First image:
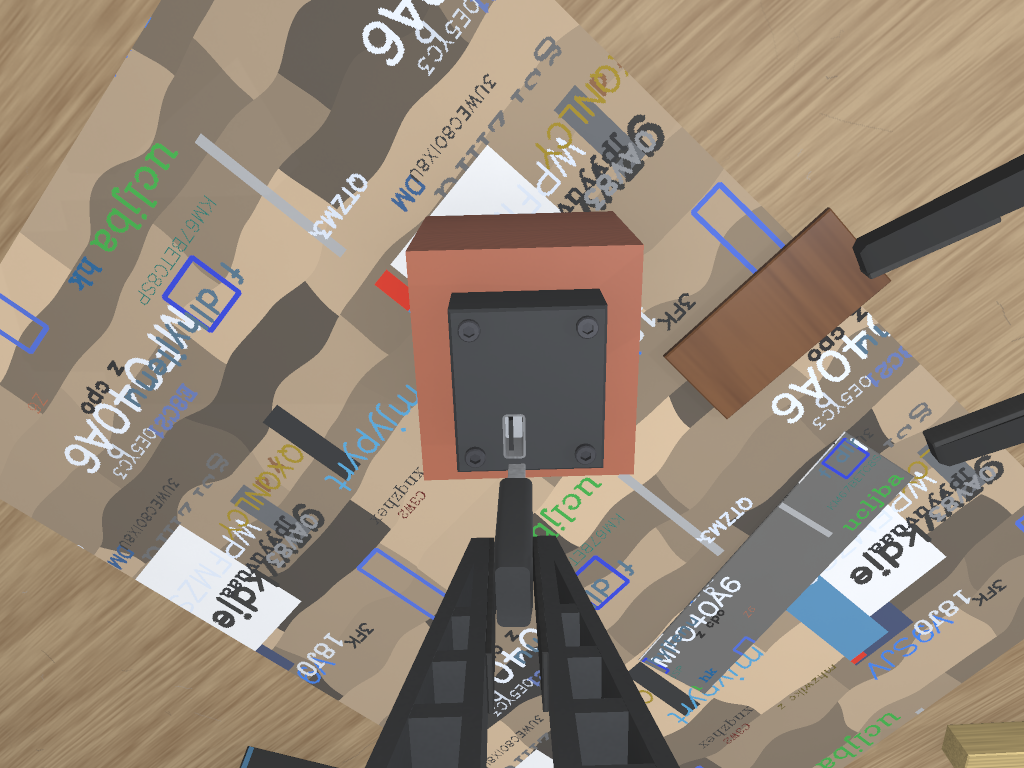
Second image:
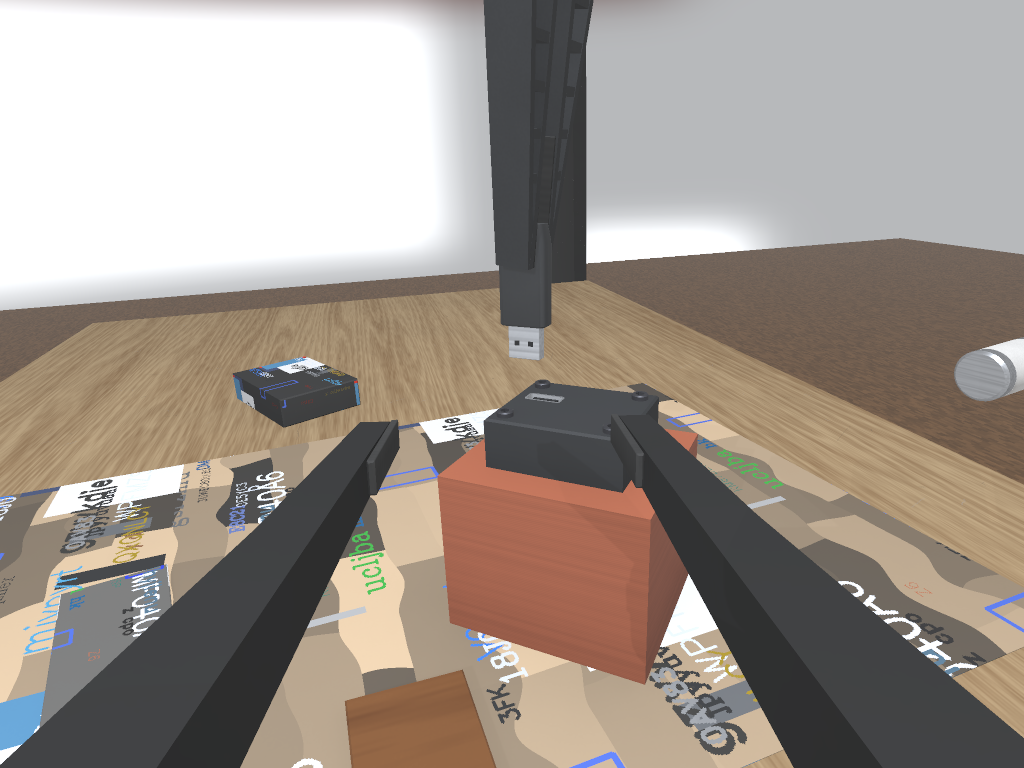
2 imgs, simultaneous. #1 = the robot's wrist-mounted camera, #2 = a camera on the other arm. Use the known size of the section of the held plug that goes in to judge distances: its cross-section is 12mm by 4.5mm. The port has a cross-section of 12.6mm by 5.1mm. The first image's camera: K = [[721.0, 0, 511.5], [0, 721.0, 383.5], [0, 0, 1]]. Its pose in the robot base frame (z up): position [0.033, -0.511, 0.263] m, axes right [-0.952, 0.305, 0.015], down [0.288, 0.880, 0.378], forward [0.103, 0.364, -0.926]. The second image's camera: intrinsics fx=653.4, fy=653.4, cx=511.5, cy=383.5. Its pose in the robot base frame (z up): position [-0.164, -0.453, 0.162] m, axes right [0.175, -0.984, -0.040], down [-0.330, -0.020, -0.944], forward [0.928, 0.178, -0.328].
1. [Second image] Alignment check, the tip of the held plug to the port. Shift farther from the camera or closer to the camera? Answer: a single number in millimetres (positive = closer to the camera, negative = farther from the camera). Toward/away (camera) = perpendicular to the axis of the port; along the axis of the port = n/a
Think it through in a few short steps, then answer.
The second image: tip at [526, 357], port at [544, 397]
The first image: tip at [517, 483], port at [514, 436]
Let g be the gap along the axis, d the offset away from the second image's camera, and s the offset to the right in the second image
s ≈ -6.1 mm
In the second image it looks 14.7 mm out along the axis: 0.94 g + 0.35 d = 14.7
In the first image it looks 0.3 mm across the axis (right is positive): -0.91 d - 0.41 s = 0.3
Solving: g = 14.7 mm, d = 2.4 mm
=> +2.4
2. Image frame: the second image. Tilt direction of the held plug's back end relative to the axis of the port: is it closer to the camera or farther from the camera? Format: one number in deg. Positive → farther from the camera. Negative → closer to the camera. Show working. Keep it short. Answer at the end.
Tip at [526, 357]
30 mm back along its center line: [525, 273]
If it were straight, that would be at [523, 274]
The difference has a component of 0.6 px farther from the camera
At about 0.49 px/mm, that's 0.6 / 0.49 = 1.2 mm
Its back end leans asin(1.2 / 30) = 2° that way, so its tip points closer to the camera
=> +2
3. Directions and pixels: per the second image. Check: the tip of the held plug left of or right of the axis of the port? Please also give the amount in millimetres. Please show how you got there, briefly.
Tip at [526, 357], port at [544, 397]
Gap along the axis ≈ 14.8 mm
Pushed straight in, it lands at [527, 396]
Its miss has a component of 16.7 px left
Scale that way ≈ 2.73 px/mm
Offset = 16.7 / 2.73 = 6.1 mm
=> 6.1 mm left
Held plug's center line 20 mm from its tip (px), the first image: [515, 524]
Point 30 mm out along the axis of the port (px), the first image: [516, 491]
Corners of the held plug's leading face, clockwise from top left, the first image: [508, 463], [525, 463], [526, 502], [509, 502]
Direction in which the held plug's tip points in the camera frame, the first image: [0.03, -0.38, 0.92]
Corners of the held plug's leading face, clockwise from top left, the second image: [508, 357], [514, 354], [544, 357], [539, 360]
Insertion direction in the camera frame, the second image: [0.04, 0.94, 0.33]
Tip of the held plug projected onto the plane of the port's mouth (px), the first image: [516, 457]
